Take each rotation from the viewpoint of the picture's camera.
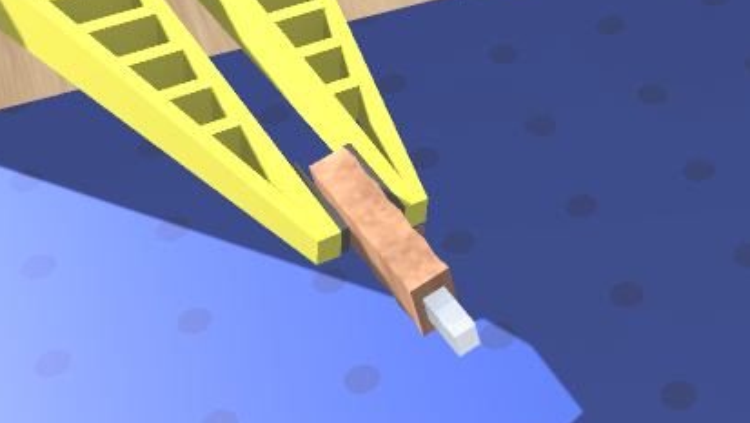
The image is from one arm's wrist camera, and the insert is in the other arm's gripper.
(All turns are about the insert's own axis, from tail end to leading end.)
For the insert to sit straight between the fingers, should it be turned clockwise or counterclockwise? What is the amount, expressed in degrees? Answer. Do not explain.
15 deg clockwise
